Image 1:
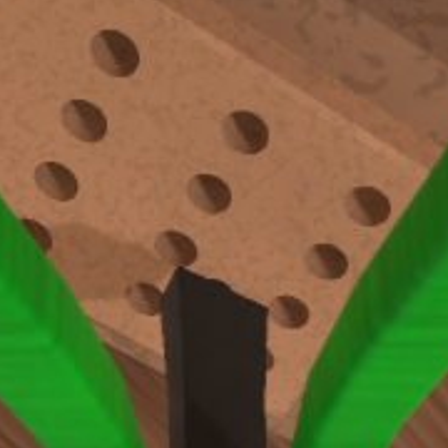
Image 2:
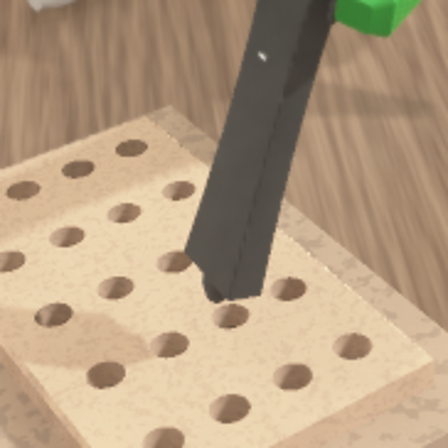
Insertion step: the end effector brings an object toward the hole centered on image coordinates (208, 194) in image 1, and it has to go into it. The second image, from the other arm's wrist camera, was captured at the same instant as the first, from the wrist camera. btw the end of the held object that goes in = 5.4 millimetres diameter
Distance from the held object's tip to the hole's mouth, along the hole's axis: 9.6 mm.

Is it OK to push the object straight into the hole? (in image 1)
No. Tilt the object's back end 9 deg to the left and 17 deg away from the viewer, pivoting on its tip. Shift the object 4.3 mm to the left and 5.6 mm toward the viewer. Then push it straight in.
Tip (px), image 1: x=213, y=287
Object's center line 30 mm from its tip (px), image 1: x=217, y=419
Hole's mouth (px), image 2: x=230, y=316
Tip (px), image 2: x=215, y=298
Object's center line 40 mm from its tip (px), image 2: x=280, y=62
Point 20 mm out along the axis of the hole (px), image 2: x=216, y=214
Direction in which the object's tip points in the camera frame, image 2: [-0.28, 0.81, 0.51]
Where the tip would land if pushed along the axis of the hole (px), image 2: x=221, y=345
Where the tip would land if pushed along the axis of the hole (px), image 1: x=228, y=237
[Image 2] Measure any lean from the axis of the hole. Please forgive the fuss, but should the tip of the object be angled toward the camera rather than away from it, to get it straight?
No
